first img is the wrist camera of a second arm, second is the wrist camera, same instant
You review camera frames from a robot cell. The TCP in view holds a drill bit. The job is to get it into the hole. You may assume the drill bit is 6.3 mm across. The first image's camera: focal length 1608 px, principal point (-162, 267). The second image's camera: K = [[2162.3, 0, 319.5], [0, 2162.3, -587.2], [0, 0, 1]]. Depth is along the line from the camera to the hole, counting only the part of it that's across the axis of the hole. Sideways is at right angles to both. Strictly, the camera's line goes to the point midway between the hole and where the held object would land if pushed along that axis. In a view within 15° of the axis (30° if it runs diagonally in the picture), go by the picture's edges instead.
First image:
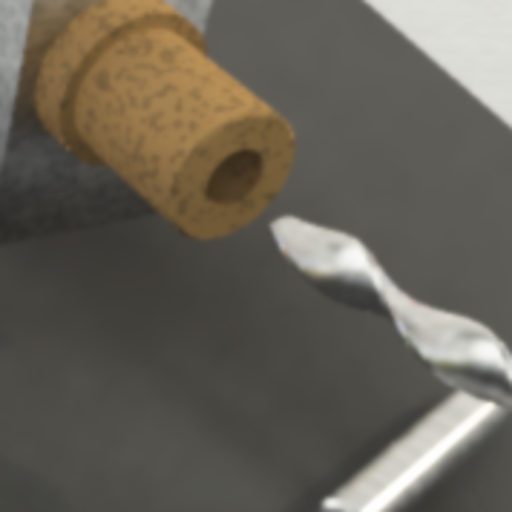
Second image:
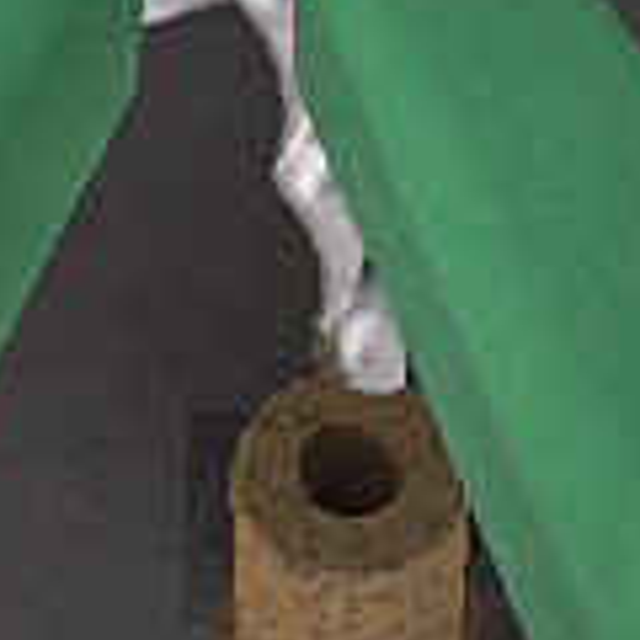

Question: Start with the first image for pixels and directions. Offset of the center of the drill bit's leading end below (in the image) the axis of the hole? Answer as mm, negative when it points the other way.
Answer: 0

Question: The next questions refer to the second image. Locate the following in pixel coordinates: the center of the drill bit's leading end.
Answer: (362, 370)

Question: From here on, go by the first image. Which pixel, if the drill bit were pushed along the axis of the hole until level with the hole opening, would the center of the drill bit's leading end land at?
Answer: (229, 179)

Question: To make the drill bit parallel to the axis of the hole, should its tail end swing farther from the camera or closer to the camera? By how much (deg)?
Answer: 6.5 deg closer

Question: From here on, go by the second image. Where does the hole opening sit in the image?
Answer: (350, 467)

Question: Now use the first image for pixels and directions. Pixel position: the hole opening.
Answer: (234, 178)

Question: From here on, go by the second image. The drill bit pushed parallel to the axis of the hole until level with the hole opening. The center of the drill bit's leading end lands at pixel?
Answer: (360, 467)

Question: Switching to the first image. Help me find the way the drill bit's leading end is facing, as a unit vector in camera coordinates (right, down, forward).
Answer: [-0.55, -0.53, 0.64]

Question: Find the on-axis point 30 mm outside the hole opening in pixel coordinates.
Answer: (425, 344)

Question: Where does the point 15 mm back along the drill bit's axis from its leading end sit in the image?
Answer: (399, 308)

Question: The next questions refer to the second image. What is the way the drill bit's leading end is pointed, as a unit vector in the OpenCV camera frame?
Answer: [0.15, 0.87, 0.46]

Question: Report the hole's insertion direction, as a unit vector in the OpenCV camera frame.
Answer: [0.00, 0.89, 0.47]

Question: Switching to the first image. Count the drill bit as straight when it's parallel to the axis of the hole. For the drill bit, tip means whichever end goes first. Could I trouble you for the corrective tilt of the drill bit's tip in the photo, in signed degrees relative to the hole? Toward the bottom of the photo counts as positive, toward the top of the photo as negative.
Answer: -5.3°

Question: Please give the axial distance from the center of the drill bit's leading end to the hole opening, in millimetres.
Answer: 10

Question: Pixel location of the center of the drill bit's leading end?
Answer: (286, 229)
